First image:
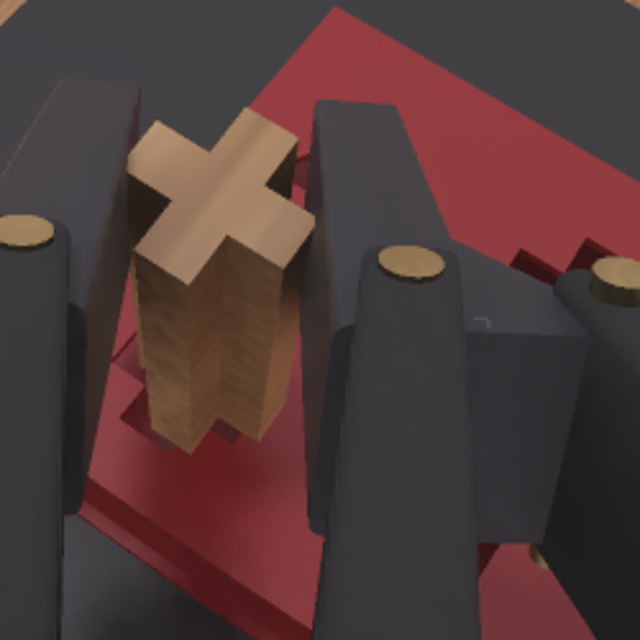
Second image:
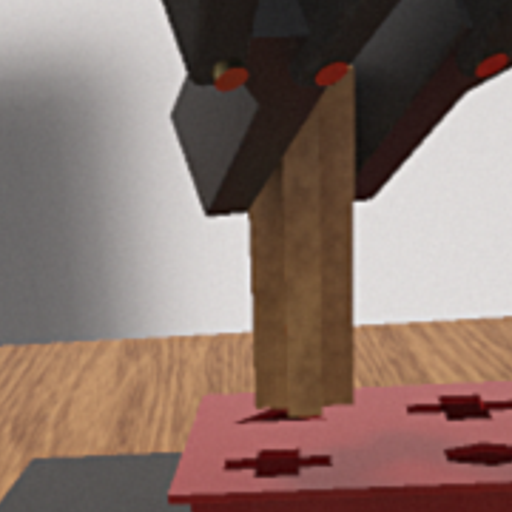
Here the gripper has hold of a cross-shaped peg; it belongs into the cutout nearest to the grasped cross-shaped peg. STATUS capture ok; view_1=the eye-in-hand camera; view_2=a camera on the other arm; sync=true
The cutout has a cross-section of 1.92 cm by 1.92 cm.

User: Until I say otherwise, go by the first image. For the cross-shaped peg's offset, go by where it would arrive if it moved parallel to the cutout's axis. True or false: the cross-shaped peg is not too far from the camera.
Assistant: True
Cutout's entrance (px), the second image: [277, 462]
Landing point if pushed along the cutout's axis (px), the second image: [306, 465]

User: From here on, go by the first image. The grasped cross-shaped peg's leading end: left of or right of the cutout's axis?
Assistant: Right

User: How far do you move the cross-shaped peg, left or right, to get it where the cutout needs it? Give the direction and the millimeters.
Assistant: 2.8 mm left
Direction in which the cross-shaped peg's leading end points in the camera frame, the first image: [-0.04, 0.57, 0.82]

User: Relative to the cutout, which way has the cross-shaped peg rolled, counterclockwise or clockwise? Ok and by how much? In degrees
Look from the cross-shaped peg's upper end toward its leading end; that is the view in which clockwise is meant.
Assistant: 2 deg counterclockwise
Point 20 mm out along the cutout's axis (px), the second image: [273, 348]
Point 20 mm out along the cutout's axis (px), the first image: [192, 315]
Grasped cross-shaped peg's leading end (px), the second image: [304, 402]
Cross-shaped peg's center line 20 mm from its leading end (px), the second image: [301, 282]

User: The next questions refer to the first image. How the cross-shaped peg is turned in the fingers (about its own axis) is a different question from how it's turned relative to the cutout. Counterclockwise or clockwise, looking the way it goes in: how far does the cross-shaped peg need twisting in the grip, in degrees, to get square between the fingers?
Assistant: counterclockwise, 30 degrees

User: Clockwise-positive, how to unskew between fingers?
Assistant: -30°
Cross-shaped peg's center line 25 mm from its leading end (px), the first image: [214, 308]
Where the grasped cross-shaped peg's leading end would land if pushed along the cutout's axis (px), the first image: [208, 417]
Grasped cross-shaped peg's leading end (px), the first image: [211, 386]

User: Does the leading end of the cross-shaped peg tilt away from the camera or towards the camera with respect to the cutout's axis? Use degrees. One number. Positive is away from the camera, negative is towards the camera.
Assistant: 3

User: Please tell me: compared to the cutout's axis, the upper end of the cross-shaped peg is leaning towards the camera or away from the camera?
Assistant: Towards
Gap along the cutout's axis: 11.0 mm
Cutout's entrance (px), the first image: [189, 379]
